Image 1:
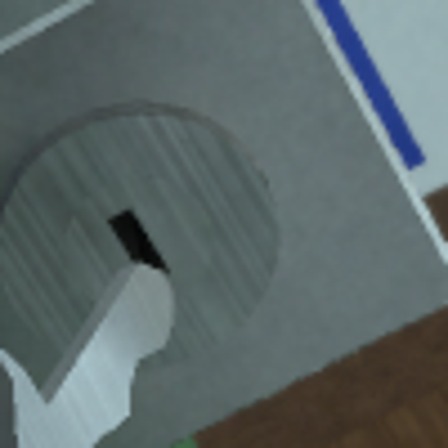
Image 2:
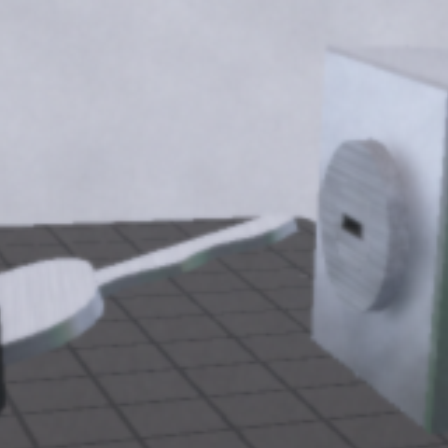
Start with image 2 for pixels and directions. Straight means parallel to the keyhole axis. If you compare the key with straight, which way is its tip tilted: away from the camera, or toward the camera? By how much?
Toward the camera, 15 degrees
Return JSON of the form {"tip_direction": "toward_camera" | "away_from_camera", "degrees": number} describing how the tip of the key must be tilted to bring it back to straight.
{"tip_direction": "away_from_camera", "degrees": 15}
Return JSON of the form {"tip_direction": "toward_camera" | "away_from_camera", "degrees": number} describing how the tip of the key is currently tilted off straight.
{"tip_direction": "toward_camera", "degrees": 15}
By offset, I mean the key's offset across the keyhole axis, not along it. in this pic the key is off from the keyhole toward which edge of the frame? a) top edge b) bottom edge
a
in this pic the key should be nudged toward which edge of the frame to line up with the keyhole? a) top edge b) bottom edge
b
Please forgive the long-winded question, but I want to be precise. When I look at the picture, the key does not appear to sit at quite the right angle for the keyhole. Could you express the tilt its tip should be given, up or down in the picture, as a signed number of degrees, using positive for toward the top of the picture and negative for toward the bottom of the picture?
-16°
